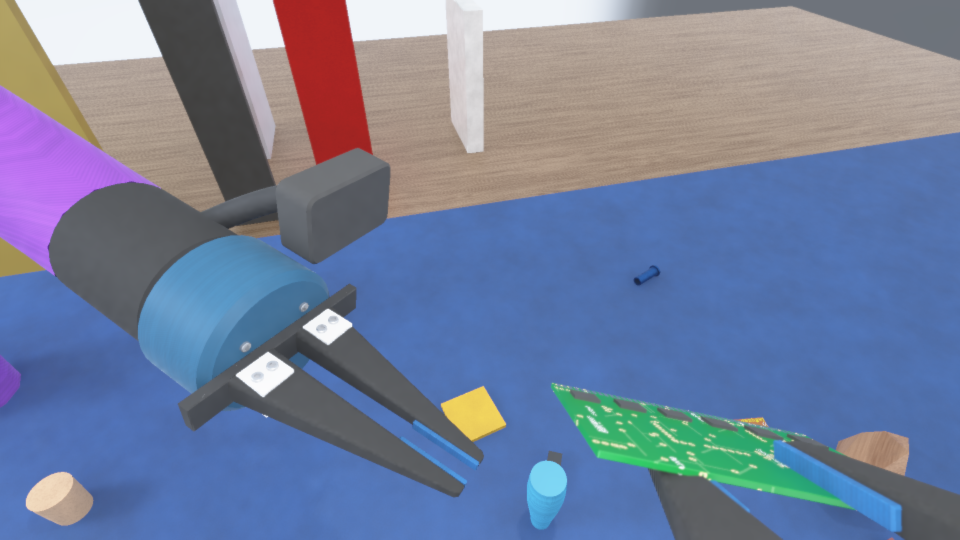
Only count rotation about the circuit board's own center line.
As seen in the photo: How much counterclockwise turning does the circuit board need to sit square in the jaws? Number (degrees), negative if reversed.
+12.8
